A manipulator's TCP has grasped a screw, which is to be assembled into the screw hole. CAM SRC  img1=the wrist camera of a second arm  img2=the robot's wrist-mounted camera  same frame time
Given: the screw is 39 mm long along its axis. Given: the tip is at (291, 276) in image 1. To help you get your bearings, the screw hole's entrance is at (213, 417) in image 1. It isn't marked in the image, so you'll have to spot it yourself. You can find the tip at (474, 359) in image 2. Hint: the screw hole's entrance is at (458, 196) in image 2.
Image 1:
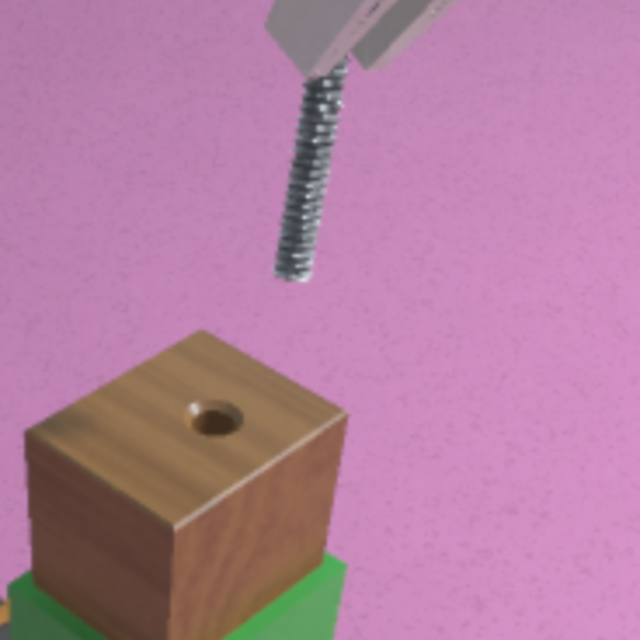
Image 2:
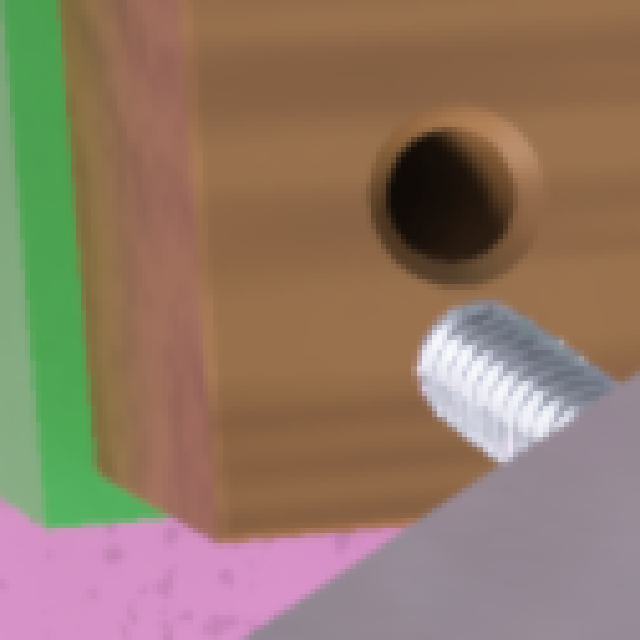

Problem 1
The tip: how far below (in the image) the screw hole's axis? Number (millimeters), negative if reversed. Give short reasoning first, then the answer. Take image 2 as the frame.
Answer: Tip at (474, 359), screw hole at (458, 196)
Gap along the axis ≈ 21.2 mm
Pushed straight in, it lands at (328, 319)
Its miss has a component of 145.4 px toward the bottom of the picture
Scale that way ≈ 22.65 px/mm
Offset = 145.4 / 22.65 = 6.4 mm
=> 6.4
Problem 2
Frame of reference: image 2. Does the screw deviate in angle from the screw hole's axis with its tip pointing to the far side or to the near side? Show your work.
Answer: Tip at (474, 359)
10 mm back along its center line: (591, 447)
If it were straight, that would be at (561, 383)
The difference has a component of 45.2 px to the far side
At about 26.84 px/mm, that's 45.2 / 26.84 = 1.7 mm
Its back end leans asin(1.7 / 10) = 10° that way, so its tip points to the near side
=> near side
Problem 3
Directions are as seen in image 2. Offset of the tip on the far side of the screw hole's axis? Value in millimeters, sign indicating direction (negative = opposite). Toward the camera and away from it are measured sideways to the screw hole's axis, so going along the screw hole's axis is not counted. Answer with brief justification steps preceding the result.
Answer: Image 2: tip at (474, 359), screw hole at (458, 196)
Image 1: tip at (291, 276), screw hole at (213, 417)
Let g be the gap along the axis, d the offset away from image 2's camera, and s the offset downward in image 2
s ≈ 6.4 mm
In image 2 it looks 1.2 mm out along the axis: 0.3 g + 0.95 d - 0.07 s = 1.2
In image 1 it looks 17.1 mm out along the axis: 0.81 g + 0.47 d + 0.35 s = 17.1
Solving: g = 21.2 mm, d = -5.0 mm
=> -5.0
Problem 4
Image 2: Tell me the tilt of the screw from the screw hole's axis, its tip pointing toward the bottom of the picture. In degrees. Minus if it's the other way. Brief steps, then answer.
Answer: Tip at (474, 359)
10 mm back along its center line: (591, 447)
If it were straight, that would be at (561, 383)
The difference has a component of 58.8 px toward the bottom of the picture
At about 28.29 px/mm, that's 58.8 / 28.29 = 2.1 mm
Its back end leans asin(2.1 / 10) = 12° that way, so its tip points toward the top of the picture
=> -12
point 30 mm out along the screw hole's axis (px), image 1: (230, 201)
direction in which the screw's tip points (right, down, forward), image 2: [-0.54, -0.38, 0.76]
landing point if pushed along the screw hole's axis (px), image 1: (273, 422)
